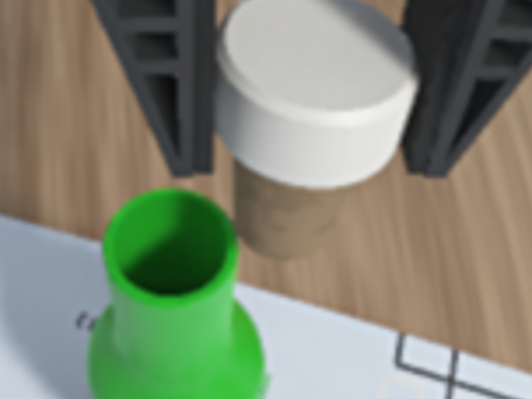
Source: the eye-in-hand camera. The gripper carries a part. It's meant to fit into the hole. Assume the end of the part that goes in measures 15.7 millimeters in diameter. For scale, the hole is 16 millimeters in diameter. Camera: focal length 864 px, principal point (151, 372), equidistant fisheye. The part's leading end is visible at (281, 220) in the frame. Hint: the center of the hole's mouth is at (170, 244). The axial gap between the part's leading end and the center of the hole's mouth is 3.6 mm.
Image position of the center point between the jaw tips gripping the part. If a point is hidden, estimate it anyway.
(304, 132)
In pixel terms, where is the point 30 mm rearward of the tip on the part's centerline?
(317, 55)
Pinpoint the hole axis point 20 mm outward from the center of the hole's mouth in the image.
(167, 166)
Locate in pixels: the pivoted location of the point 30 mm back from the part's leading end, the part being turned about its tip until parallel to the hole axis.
(308, 82)
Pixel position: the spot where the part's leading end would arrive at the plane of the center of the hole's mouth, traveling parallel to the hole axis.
(279, 232)
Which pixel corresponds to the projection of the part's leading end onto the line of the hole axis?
(169, 232)
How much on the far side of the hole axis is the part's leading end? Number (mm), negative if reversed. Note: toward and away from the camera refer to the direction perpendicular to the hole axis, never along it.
3.3
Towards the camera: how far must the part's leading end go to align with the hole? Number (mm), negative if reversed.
3.3
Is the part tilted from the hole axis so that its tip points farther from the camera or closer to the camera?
closer
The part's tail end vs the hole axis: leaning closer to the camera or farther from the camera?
farther
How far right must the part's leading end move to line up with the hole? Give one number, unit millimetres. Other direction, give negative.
-14.7
